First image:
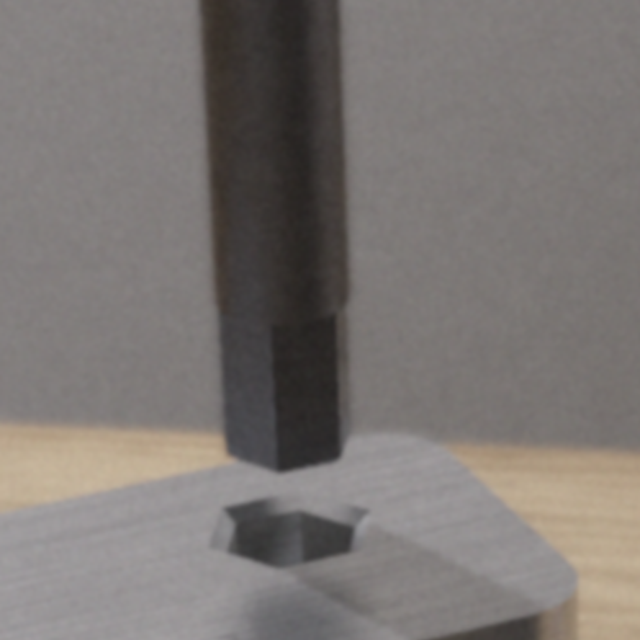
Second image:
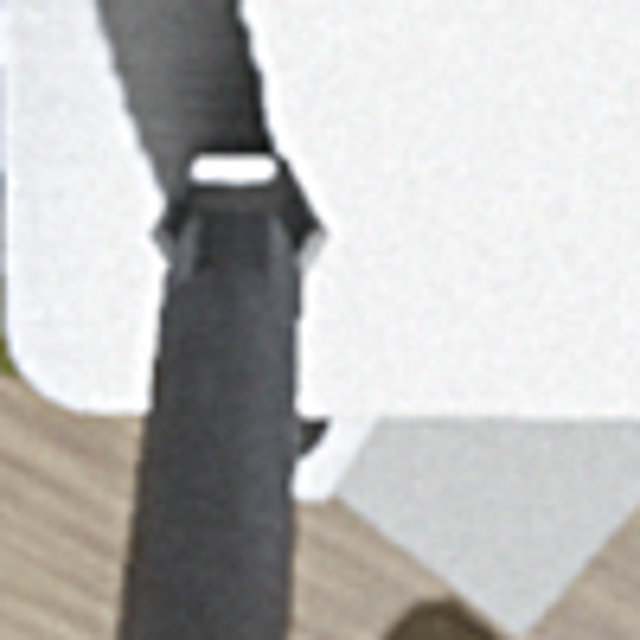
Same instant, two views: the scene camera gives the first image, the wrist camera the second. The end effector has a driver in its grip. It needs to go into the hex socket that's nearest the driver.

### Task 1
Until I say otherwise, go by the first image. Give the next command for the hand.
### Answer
Roll the driver 2° counterclockwise, as seen from its rear end. Then slide it straight in.
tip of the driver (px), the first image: x=288, y=448
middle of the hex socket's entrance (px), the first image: x=290, y=528
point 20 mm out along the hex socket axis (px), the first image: x=276, y=226
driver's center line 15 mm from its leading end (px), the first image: x=278, y=219
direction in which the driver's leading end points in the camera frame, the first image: [0.04, 0.91, 0.41]
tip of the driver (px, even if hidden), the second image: x=233, y=271
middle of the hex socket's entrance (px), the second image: x=239, y=235
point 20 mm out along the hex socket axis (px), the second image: x=228, y=376
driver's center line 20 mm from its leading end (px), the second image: x=221, y=418
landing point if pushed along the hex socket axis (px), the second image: x=236, y=235
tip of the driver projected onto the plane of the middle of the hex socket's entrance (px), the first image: x=292, y=528
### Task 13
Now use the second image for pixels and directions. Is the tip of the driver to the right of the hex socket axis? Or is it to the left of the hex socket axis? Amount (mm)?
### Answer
0.2 mm left
